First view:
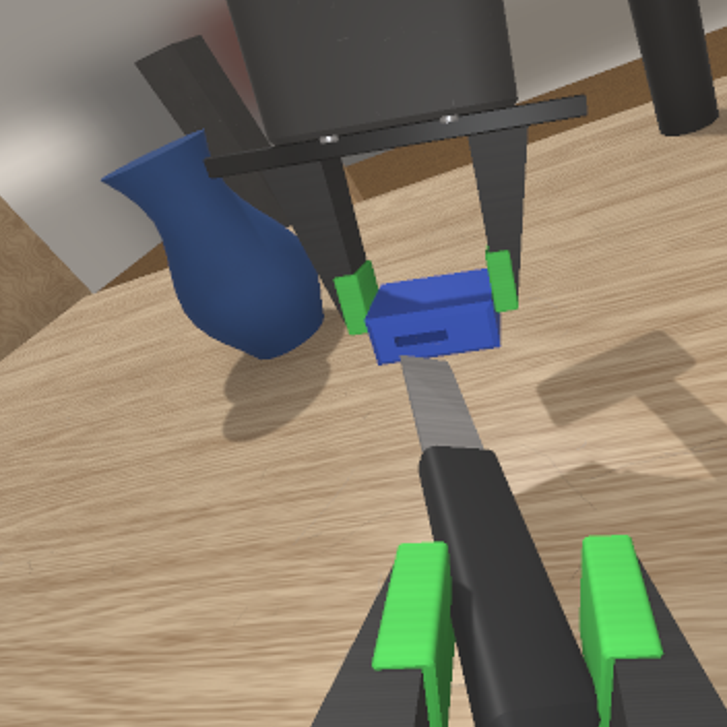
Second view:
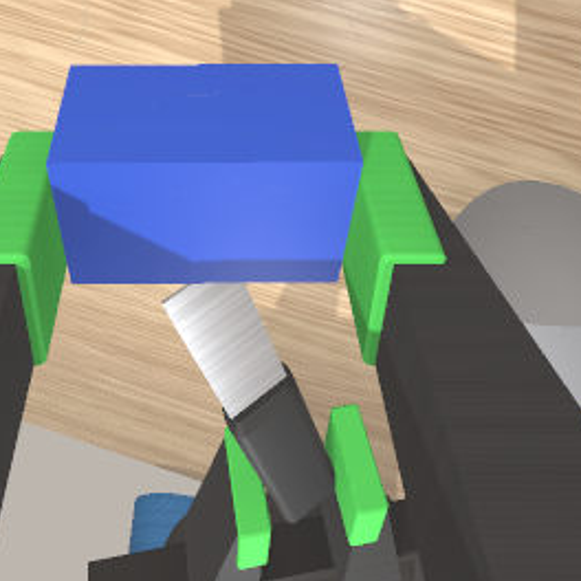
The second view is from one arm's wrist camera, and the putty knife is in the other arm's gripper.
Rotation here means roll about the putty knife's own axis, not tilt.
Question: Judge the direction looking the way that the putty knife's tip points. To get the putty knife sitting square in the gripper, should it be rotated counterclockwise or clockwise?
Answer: Counterclockwise
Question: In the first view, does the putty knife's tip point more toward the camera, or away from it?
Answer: Away
